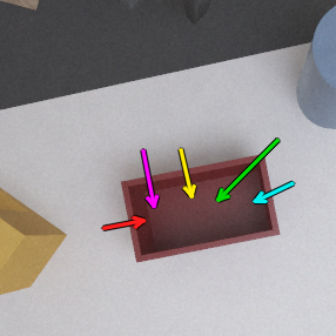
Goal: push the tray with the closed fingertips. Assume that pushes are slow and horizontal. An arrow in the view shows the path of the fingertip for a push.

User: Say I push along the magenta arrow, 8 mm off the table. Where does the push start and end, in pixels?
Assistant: From (143, 150) to (154, 206)

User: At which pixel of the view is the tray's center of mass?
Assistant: (204, 210)

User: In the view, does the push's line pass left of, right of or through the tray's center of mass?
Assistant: Left of it

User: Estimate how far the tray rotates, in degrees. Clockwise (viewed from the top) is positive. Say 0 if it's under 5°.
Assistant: -27
